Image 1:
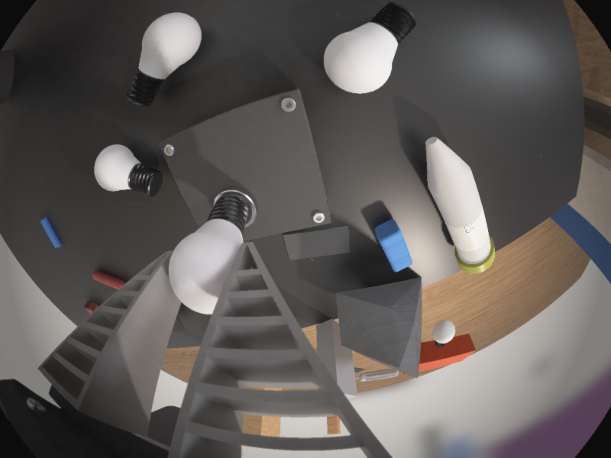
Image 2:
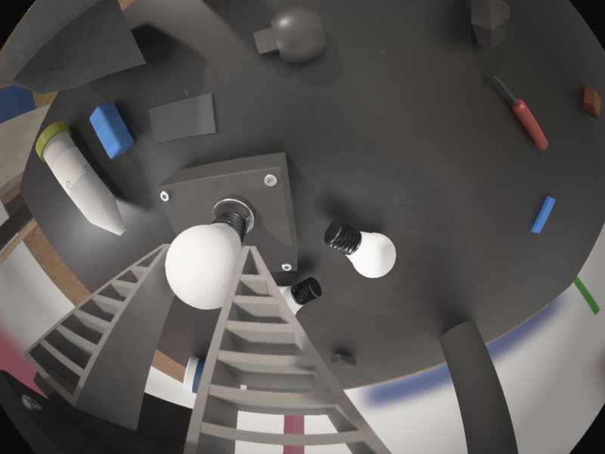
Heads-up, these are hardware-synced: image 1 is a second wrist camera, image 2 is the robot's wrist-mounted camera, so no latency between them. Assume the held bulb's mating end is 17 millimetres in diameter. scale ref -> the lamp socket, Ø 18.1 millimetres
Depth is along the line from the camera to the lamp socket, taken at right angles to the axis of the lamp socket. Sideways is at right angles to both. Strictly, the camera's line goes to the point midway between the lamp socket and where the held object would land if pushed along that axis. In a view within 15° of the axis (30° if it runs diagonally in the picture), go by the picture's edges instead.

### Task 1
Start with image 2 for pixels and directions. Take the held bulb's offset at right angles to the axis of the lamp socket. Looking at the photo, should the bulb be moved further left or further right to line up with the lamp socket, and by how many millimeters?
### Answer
Further left, 1 mm
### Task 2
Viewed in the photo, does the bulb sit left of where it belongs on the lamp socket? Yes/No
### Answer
No
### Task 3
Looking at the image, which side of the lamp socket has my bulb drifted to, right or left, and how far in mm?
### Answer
Right, 1 mm
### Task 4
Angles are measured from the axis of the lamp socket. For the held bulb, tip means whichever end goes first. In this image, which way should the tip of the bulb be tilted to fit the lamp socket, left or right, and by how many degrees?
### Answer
Left, 4 degrees
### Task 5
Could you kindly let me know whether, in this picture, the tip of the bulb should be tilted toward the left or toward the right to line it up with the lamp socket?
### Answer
The tip should be tilted toward the left.
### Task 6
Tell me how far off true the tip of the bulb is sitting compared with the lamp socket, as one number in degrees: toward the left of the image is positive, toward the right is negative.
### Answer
-4°
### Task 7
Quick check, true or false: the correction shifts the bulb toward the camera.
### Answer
True
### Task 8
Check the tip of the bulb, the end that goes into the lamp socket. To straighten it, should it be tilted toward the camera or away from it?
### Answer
Toward the camera
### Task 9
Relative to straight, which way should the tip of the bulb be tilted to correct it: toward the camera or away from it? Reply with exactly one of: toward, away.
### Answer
toward
